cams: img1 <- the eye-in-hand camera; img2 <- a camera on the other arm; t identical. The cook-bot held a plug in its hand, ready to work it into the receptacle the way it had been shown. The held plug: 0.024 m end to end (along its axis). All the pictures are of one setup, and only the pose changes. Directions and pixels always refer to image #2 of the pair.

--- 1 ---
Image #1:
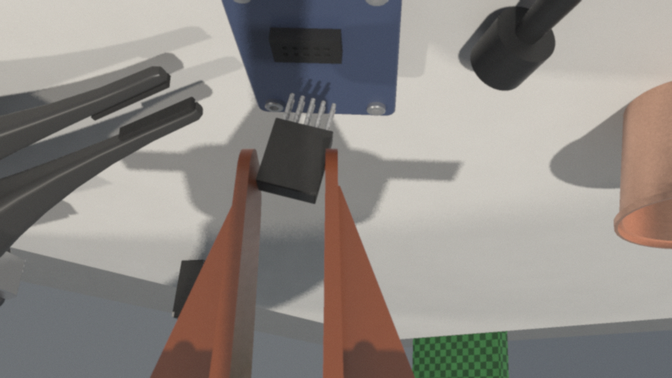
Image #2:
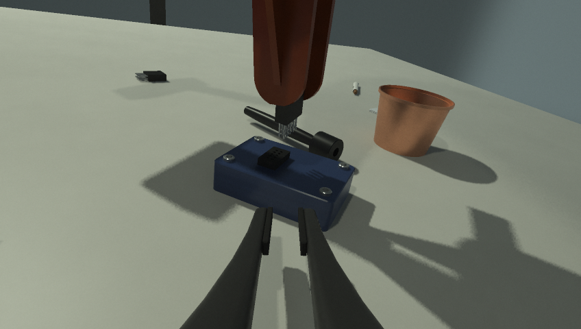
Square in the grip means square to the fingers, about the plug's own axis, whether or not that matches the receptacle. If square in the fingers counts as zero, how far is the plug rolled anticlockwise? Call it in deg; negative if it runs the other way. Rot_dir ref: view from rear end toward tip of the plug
-2
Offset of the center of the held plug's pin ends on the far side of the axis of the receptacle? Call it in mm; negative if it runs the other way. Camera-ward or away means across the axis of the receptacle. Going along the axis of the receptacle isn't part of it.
0.9
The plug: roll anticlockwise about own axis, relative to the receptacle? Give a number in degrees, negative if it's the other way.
-6

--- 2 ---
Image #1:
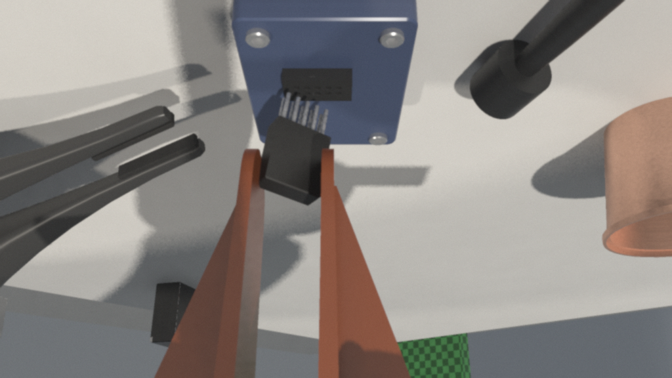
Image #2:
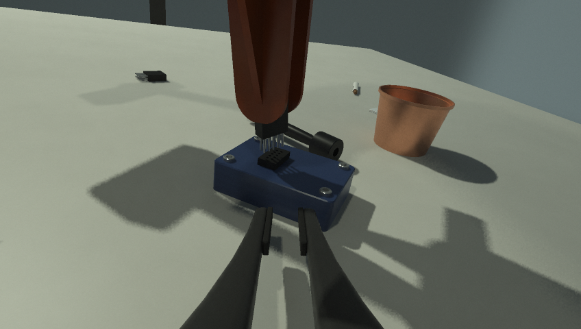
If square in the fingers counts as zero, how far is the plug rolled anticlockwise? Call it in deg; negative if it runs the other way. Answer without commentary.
-29
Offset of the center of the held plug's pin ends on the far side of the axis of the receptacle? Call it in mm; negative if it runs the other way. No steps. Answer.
-2.4
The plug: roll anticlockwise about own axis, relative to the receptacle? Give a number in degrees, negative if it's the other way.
-29

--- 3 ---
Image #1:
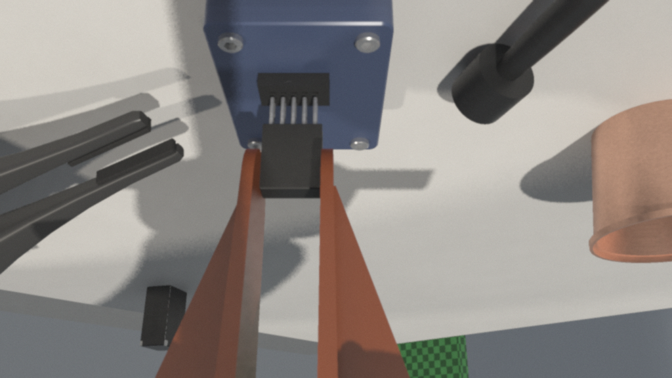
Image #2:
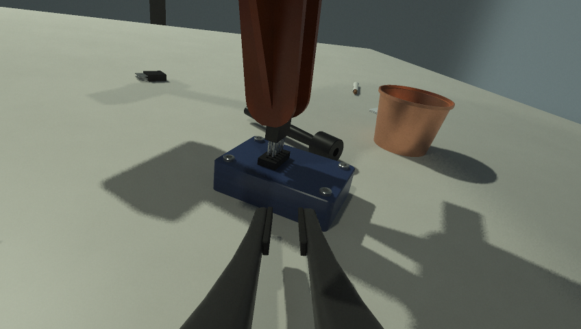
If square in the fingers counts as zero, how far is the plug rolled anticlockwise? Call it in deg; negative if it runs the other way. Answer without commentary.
0
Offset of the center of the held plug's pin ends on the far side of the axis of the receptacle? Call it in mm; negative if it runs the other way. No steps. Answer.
0.0
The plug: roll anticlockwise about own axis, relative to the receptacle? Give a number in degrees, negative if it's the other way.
0

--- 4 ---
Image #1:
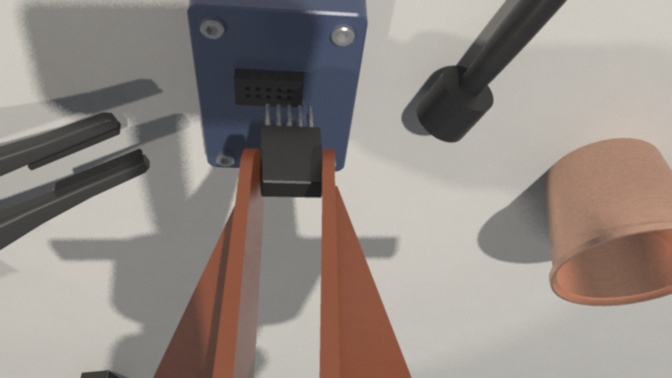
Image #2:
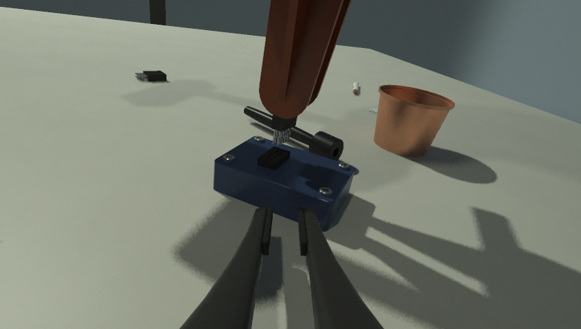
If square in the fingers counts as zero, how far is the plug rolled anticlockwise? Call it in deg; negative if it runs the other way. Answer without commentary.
-10
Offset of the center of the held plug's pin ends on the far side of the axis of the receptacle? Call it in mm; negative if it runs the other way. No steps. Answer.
4.5
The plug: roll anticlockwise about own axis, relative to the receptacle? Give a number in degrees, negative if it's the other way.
-4

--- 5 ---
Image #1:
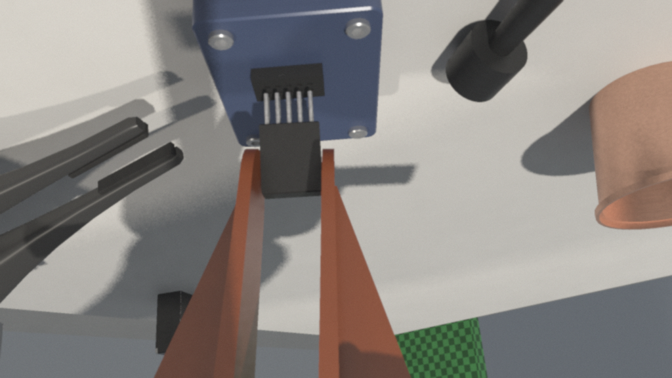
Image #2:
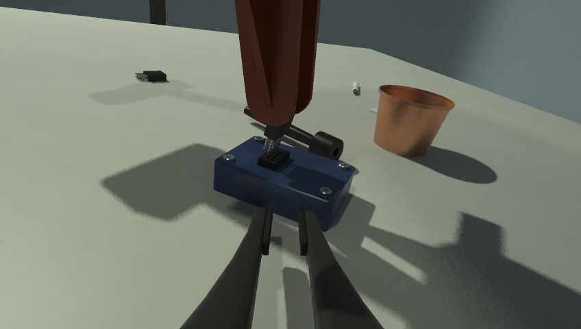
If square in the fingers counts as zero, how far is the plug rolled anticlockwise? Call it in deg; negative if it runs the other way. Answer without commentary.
-1
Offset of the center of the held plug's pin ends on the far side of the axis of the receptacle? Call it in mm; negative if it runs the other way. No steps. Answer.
0.8
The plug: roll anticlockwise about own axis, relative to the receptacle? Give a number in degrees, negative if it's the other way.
-2
